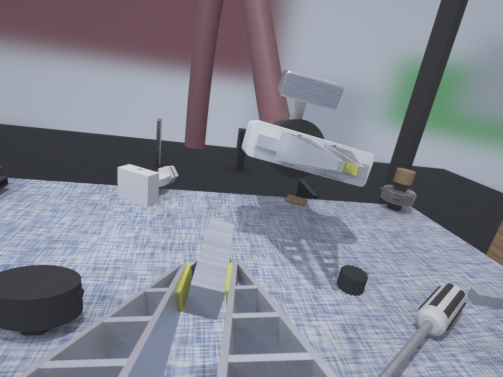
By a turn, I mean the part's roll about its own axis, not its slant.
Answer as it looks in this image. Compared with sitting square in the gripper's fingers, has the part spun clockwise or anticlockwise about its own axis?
Clockwise
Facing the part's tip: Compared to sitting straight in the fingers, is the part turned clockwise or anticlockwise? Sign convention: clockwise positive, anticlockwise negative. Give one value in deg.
-18
